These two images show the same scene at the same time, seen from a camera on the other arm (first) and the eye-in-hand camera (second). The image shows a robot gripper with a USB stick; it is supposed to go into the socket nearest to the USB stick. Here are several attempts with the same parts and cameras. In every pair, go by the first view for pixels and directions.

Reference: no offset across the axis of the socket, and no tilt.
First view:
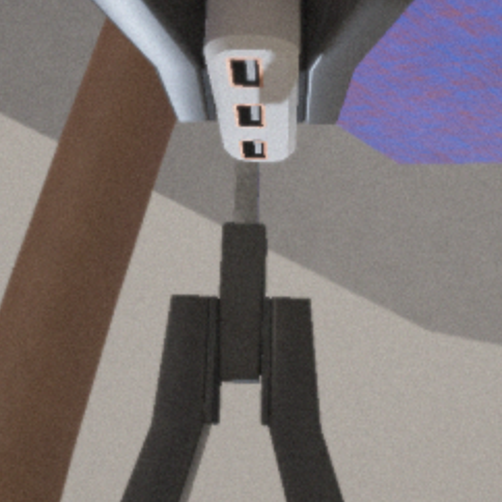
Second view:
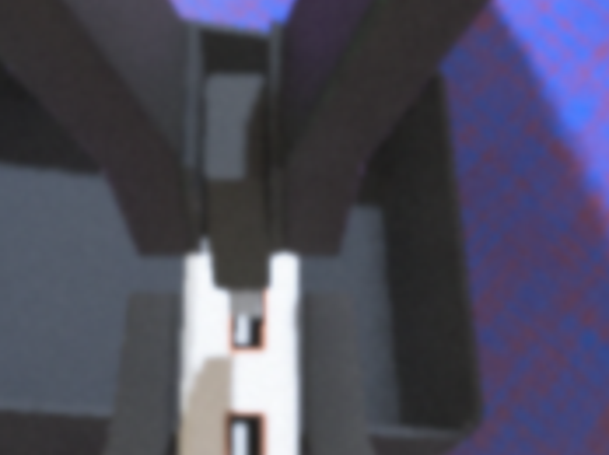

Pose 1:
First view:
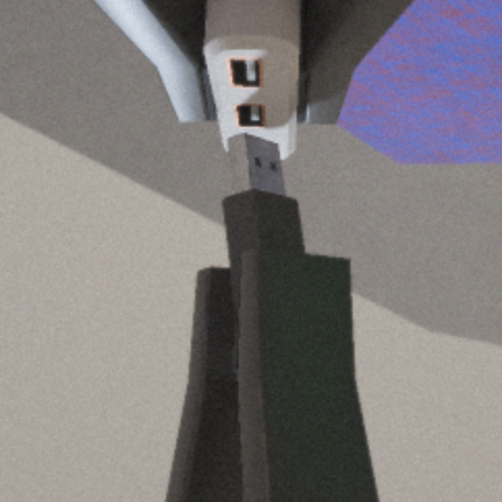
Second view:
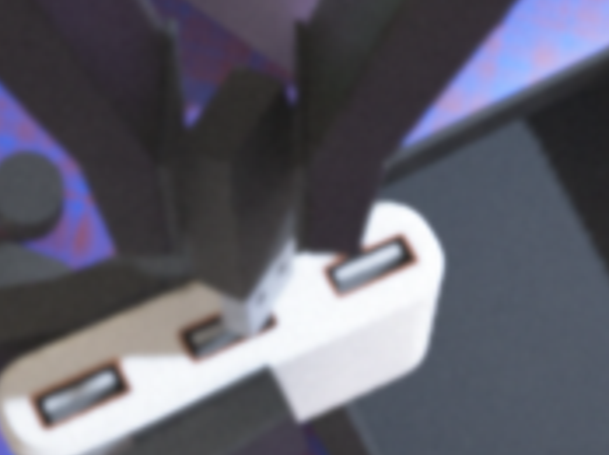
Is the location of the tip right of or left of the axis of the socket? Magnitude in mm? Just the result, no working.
right, 0.7 mm
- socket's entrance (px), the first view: (250, 116)
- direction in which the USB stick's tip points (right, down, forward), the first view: [-0.13, -0.94, 0.32]
